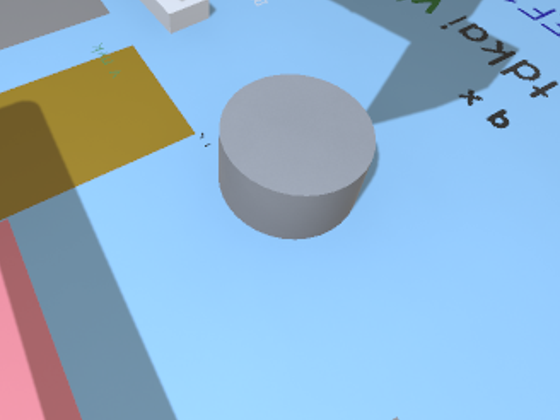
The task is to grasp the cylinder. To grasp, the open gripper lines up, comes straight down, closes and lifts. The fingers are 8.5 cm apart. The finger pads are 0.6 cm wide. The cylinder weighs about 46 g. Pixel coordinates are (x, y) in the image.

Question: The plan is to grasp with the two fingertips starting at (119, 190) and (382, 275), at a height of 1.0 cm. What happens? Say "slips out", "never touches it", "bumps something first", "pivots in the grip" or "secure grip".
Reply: never touches it
